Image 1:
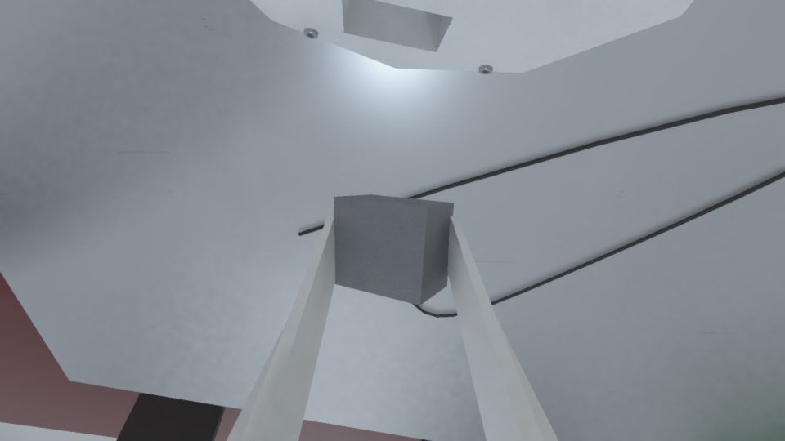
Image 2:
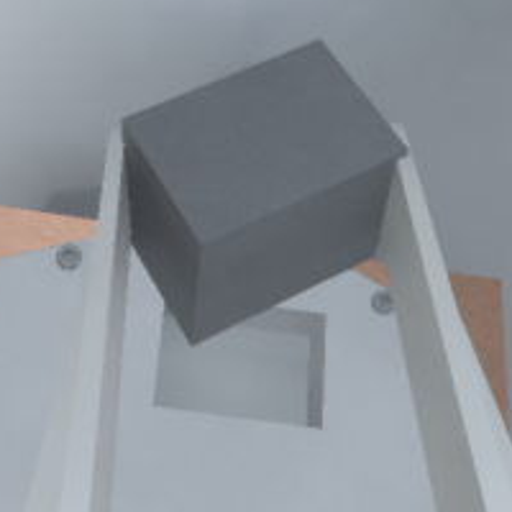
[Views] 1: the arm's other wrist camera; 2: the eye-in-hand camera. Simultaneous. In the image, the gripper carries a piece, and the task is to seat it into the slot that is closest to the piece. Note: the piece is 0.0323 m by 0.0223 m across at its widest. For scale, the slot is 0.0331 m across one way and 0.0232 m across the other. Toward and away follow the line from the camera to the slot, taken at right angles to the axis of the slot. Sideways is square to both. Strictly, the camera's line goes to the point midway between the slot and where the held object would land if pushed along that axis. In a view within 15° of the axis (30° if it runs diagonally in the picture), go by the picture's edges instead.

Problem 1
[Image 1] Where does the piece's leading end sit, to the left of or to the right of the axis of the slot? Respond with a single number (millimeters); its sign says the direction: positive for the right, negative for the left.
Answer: +9.3

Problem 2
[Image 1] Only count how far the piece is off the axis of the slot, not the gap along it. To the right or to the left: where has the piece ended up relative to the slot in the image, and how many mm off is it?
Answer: To the right, 9.3 mm

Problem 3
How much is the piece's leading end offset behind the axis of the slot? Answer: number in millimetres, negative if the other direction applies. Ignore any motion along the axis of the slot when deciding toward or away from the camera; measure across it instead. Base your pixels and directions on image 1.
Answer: +0.4

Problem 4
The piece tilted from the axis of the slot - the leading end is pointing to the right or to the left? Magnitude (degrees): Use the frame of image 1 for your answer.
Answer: left, 6°

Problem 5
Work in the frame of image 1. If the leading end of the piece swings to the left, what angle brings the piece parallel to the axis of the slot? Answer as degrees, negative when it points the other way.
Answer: -6

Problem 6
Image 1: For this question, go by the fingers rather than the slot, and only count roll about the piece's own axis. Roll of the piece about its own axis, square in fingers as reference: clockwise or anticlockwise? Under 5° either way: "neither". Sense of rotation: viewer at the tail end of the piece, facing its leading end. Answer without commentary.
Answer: anticlockwise

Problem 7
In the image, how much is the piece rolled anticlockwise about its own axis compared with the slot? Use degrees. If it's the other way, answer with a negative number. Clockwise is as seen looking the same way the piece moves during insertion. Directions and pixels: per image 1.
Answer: +33

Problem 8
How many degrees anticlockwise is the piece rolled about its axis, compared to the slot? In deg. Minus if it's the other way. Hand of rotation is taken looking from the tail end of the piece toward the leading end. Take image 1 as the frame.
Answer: +33

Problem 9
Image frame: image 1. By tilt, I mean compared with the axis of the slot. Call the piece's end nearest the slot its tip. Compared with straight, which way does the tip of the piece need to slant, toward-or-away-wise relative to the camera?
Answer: Away from the camera
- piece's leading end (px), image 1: (395, 199)
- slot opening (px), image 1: (394, 25)
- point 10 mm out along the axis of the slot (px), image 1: (389, 56)
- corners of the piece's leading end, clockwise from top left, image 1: (334, 196), (371, 194), (454, 202), (427, 207)
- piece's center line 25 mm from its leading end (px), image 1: (390, 274)
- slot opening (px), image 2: (242, 358)
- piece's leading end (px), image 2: (247, 243)
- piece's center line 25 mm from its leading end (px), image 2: (262, 149)
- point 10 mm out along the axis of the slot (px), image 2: (251, 342)
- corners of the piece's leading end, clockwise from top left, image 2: (122, 229), (297, 152), (373, 257), (191, 347)
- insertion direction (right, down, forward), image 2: [-0.15, 0.51, 0.84]
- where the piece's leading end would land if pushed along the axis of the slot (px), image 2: (195, 352)
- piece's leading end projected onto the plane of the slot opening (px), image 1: (422, 31)

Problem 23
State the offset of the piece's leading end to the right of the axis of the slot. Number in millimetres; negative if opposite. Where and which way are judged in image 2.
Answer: -8.6

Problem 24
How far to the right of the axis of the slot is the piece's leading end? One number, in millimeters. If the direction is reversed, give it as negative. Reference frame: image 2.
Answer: -8.6
